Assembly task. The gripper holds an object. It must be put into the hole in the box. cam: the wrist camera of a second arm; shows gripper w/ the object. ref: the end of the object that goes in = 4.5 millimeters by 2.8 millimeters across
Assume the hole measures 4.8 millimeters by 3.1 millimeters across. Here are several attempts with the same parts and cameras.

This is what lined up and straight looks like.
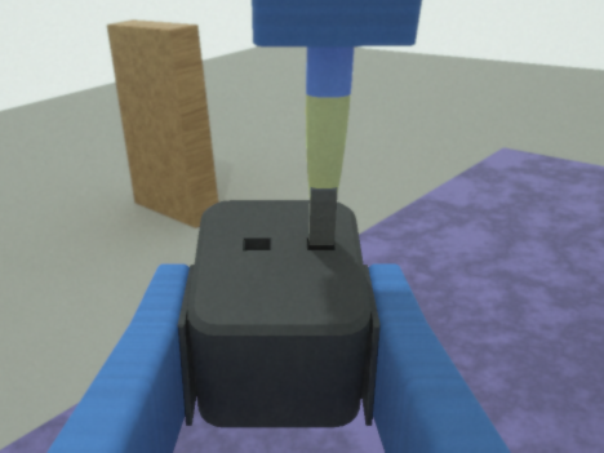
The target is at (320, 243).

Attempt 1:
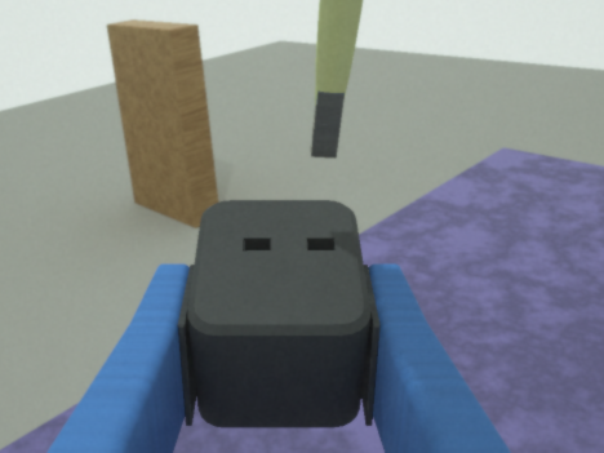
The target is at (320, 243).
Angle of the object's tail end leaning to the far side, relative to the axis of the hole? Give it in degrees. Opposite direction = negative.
5
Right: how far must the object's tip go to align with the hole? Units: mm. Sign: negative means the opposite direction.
0
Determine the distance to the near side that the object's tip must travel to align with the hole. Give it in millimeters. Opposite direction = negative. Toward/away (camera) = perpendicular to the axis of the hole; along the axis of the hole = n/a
7
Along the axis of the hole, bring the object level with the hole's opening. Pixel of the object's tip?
(320, 217)
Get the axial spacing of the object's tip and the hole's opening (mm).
15

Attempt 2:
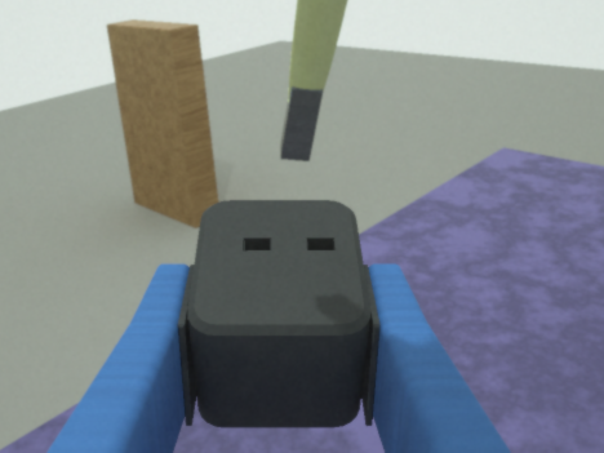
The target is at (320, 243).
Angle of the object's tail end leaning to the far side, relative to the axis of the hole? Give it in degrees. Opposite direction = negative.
0
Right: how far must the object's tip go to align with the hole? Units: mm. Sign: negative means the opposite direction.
5
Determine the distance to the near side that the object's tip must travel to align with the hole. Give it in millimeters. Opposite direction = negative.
-5
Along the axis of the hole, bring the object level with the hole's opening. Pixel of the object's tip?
(292, 262)
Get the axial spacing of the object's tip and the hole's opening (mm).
23

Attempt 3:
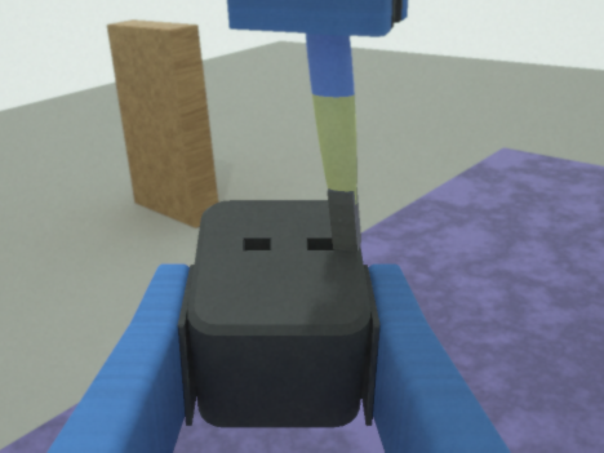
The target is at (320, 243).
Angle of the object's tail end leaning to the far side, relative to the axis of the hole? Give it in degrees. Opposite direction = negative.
4
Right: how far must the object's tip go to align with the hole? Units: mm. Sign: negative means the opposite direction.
-5
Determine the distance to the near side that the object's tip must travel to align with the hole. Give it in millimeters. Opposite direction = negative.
-1
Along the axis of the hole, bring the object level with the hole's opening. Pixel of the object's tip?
(347, 247)
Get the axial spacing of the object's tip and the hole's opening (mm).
1

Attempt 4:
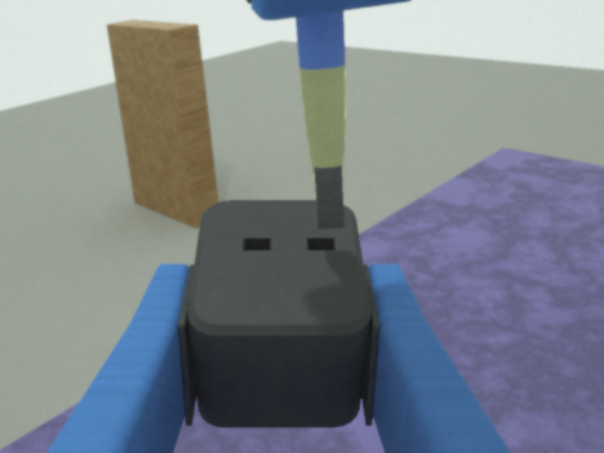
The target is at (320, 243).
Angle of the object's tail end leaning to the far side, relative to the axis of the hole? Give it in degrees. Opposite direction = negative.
3
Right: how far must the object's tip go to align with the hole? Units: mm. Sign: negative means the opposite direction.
-2
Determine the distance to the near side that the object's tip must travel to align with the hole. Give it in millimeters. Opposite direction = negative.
-1
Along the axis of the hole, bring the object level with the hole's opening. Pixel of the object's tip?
(329, 247)
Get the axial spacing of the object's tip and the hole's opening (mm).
6

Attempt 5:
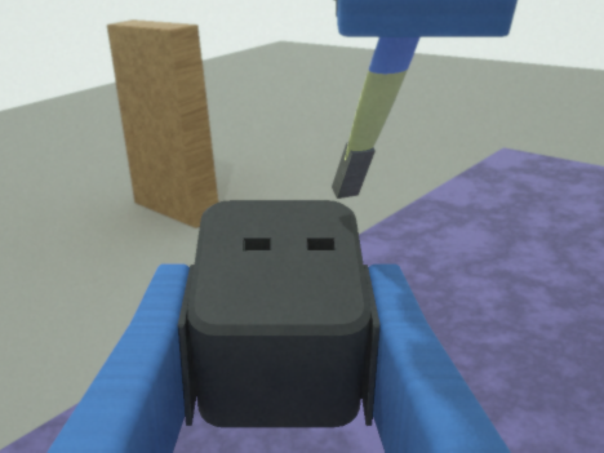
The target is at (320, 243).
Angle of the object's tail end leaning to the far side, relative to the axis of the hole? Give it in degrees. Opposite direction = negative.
-11
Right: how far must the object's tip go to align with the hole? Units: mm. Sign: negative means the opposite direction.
-4
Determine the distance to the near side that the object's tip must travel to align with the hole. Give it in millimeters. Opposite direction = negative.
9
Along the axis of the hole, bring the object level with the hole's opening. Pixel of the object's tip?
(343, 212)
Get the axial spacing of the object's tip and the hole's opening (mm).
5
